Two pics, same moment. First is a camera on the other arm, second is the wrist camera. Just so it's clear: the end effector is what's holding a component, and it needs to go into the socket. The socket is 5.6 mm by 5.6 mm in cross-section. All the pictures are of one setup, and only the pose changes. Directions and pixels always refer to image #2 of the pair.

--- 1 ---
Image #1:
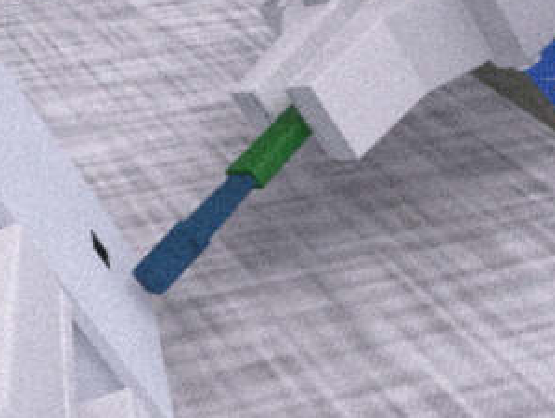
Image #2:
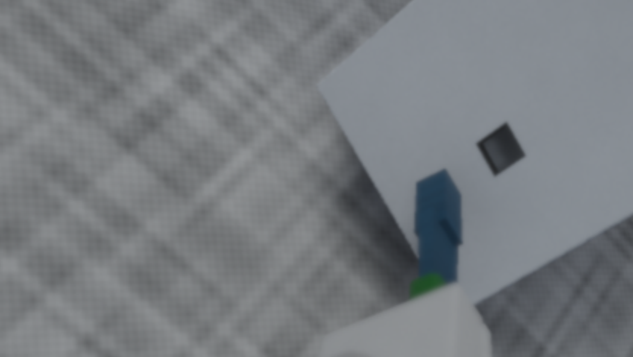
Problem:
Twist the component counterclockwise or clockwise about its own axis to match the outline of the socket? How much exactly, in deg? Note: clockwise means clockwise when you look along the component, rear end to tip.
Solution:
Counterclockwise, 10.3°

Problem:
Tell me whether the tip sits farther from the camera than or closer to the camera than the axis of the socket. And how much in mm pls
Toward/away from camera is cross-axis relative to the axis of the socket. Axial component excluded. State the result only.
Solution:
Farther, 10.2 mm

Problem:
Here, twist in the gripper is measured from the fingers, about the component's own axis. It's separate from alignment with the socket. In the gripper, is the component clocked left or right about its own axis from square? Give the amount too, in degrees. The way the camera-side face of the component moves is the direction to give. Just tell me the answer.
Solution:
0.0°

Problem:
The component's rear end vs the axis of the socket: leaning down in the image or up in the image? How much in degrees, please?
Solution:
Down, 31.4°

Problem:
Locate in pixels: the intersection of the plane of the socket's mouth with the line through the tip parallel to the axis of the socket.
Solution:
(445, 183)

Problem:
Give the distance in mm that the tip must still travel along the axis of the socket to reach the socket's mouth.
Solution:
3.2 mm

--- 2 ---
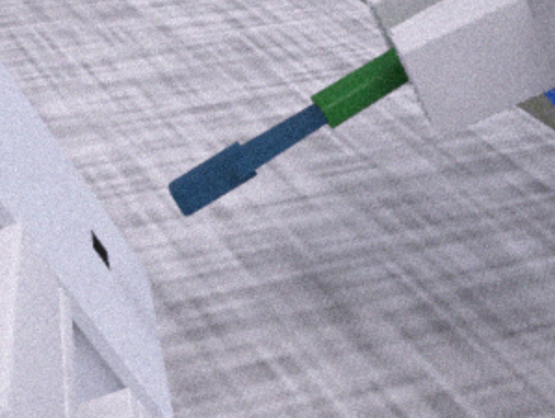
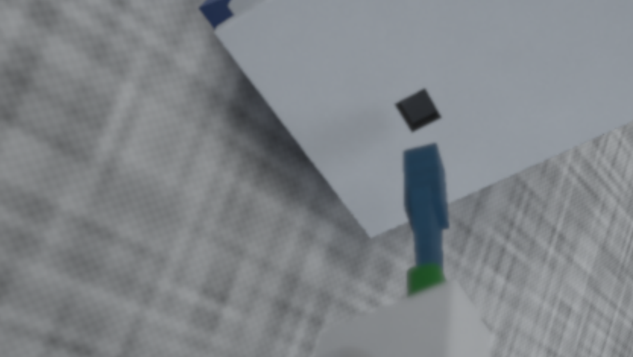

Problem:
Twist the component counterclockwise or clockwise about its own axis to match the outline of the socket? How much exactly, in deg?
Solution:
Counterclockwise, 14.3°

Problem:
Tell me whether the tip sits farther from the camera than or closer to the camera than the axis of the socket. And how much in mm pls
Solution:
Closer, 0.8 mm

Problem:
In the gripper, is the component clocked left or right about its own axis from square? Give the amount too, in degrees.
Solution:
Right, 14.3°

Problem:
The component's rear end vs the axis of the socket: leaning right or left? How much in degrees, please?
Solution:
Right, 3.5°

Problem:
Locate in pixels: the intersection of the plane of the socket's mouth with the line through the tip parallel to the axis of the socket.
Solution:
(426, 107)

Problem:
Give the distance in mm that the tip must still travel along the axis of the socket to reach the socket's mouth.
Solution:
15.8 mm
